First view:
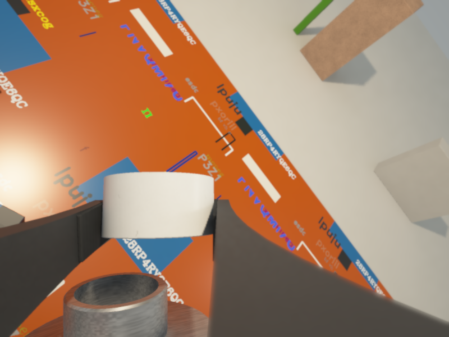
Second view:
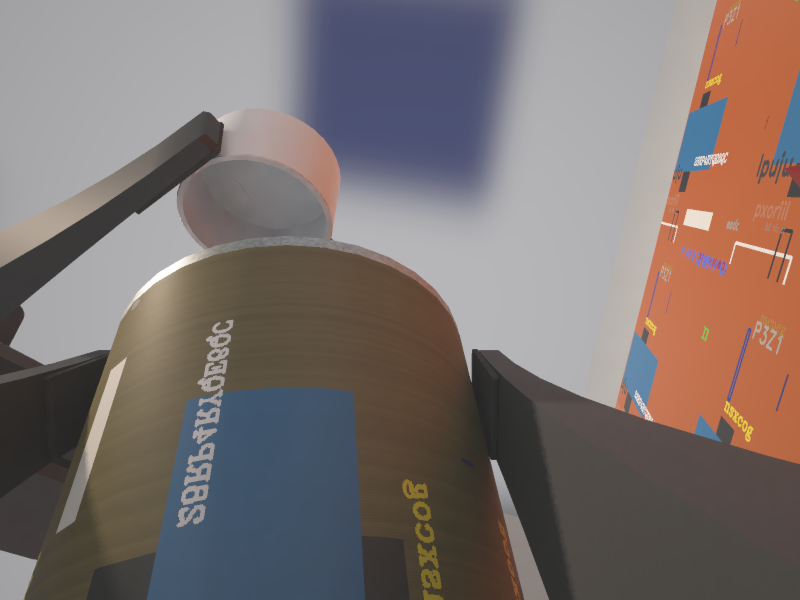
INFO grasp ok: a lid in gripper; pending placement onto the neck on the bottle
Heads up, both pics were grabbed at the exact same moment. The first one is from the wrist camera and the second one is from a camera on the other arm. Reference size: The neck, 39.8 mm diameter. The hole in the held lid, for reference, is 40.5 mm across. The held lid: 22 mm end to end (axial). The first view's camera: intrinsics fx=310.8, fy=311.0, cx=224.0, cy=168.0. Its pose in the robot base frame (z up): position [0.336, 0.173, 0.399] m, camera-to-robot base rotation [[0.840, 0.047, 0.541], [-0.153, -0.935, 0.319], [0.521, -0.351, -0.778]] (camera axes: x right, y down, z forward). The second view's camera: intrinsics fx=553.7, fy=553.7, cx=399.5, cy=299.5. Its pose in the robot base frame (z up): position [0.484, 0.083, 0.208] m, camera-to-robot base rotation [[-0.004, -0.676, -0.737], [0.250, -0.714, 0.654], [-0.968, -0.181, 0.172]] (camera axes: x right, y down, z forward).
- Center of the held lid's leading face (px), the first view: (159, 234)
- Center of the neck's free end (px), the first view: (118, 287)
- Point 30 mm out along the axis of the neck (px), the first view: (117, 214)
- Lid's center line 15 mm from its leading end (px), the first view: (160, 197)
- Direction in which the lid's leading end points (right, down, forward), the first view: [0.02, 0.99, -0.15]
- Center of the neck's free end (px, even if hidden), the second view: (299, 305)
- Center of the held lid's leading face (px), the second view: (255, 220)
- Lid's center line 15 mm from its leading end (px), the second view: (265, 187)
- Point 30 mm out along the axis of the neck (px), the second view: (301, 238)
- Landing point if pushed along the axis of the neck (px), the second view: (248, 271)
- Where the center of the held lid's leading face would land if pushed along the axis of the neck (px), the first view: (160, 289)
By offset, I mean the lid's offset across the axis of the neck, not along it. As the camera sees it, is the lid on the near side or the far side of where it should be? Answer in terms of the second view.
the near side
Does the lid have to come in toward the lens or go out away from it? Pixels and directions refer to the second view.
out
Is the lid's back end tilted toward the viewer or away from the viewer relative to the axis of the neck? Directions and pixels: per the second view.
Toward
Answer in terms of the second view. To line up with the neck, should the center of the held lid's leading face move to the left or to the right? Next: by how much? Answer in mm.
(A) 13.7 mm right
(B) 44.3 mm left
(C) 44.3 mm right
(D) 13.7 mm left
A
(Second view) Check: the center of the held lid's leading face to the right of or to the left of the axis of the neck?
Left
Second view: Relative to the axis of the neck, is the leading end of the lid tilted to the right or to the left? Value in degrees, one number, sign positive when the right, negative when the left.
-7
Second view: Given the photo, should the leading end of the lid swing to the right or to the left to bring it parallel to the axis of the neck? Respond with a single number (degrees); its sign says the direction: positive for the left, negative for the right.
-7
